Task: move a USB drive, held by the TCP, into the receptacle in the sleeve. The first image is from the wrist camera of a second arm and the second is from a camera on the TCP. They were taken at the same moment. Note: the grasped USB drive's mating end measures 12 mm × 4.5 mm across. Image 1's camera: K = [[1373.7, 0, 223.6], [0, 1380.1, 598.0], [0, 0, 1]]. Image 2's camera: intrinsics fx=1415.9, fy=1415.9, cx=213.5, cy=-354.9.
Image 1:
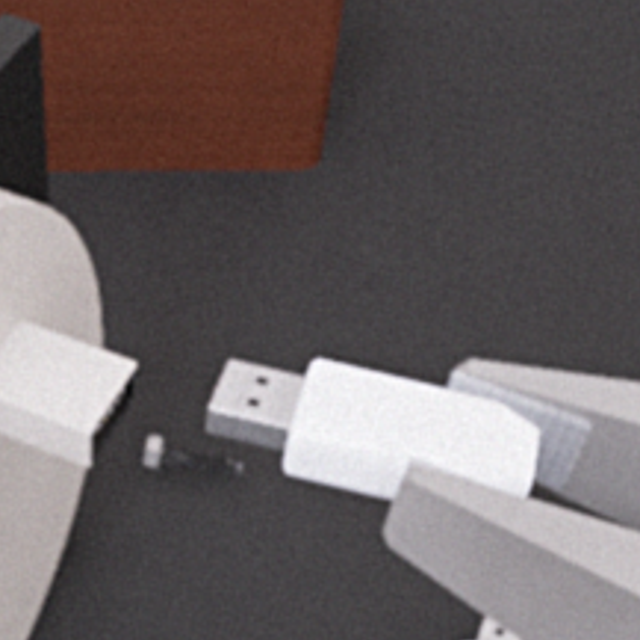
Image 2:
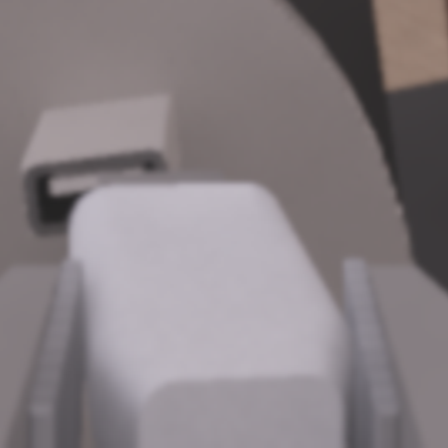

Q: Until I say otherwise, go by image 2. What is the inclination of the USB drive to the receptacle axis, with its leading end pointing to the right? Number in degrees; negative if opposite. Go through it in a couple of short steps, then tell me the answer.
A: Leading end at (159, 194)
30 mm back along its center line: (206, 332)
If it were straight, that would be at (141, 340)
The difference has a component of 62.7 px to the right
At about 13.58 px/mm, that's 62.7 / 13.58 = 4.6 mm
Its tail end leans asin(4.6 / 30) = 9° that way, so its leading end points to the left
So: -9
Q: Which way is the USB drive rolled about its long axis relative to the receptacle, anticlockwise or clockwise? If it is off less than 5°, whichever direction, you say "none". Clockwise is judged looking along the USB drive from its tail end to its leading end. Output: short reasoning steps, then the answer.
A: Across its leading end, its midline runs from (96, 196) to (221, 193)
Matched to the receptacle, that would run from (96, 206) to (221, 182)
So it's rolled about 9° clockwise
So: Clockwise
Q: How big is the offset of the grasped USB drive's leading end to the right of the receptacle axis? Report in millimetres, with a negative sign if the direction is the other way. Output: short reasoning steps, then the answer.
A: Leading end at (159, 194), receptacle at (97, 192)
Gap along the axis ≈ 12.7 mm
Pushed straight in, it lands at (164, 150)
Its miss has a component of 58.5 px to the right
Scale that way ≈ 9.65 px/mm
Offset = 58.5 / 9.65 = 6.1 mm
So: +6.1
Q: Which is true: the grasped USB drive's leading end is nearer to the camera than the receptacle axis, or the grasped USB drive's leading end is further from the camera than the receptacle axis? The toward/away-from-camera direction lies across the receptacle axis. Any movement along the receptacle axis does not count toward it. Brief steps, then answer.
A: Image 2: leading end at (159, 194), receptacle at (97, 192)
Image 1: leading end at (217, 395), receptacle at (113, 415)
Let g be the gap along the axis, d the offset away from image 2's camera, and s the offset to the right in image 2
s ≈ 6.1 mm
In image 2 it looks -1.2 mm out along the axis: 0.34 g + 0.94 d - 0.05 s = -1.2
In image 1 it looks 12.8 mm out along the axis: 0.95 g + 0.16 d + 0.26 s = 12.8
Solving: g = 12.7 mm, d = -5.6 mm
So: Nearer
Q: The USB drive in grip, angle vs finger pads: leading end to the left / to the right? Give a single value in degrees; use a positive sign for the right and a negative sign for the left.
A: -9
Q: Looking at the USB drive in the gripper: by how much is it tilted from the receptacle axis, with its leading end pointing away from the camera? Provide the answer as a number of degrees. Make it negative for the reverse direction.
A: +3
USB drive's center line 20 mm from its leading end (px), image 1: (353, 428)
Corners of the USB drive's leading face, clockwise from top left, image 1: (228, 358), (225, 383), (205, 432), (208, 407)
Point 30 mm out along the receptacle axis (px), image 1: (307, 489)
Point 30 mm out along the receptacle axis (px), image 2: (65, 322)
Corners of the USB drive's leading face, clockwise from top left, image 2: (96, 171), (222, 169), (221, 217), (95, 220)
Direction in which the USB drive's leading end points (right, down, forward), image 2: [-0.15, 0.04, 0.99]
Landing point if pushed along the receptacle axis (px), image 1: (136, 365)
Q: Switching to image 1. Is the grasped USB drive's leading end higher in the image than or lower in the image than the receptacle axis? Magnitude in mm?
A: 7.9 mm higher
